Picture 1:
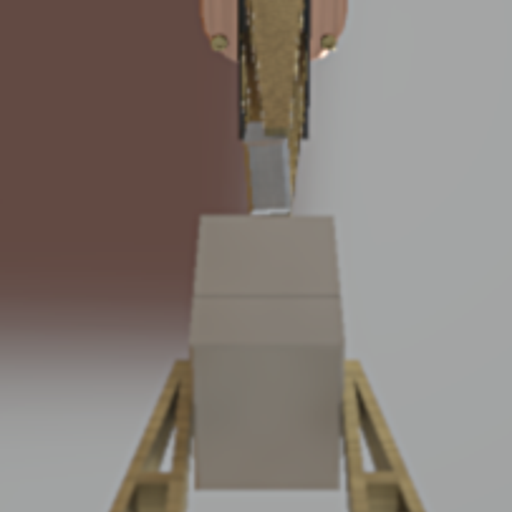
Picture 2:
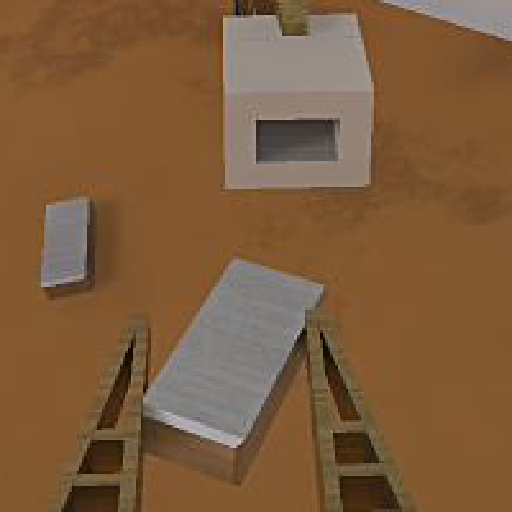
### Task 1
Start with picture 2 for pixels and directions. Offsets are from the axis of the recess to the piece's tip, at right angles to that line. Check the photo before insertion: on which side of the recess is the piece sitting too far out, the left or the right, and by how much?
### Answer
The left, 5.4 mm
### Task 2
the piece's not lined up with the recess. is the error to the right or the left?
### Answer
to the left
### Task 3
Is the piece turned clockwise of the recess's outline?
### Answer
Yes.
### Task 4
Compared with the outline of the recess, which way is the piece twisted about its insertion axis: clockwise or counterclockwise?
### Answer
It's twisted clockwise.
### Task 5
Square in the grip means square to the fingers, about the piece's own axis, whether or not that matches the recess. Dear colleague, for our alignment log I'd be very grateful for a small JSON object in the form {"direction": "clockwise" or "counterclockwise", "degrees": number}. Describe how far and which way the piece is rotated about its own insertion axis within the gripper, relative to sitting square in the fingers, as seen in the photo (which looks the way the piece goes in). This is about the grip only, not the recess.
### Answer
{"direction": "clockwise", "degrees": 4}
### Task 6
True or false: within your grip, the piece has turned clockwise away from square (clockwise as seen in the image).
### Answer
True
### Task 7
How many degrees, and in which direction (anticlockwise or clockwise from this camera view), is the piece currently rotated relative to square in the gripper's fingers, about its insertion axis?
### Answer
4°, clockwise
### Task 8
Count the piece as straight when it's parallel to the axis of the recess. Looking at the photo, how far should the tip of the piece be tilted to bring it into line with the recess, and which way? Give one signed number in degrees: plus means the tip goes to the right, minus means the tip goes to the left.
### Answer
-23°
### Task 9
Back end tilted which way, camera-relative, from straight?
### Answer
Toward the camera.
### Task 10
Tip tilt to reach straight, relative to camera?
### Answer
3° toward the camera.
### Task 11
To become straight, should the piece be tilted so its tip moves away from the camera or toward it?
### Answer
It should be tilted so its tip moves toward the camera.
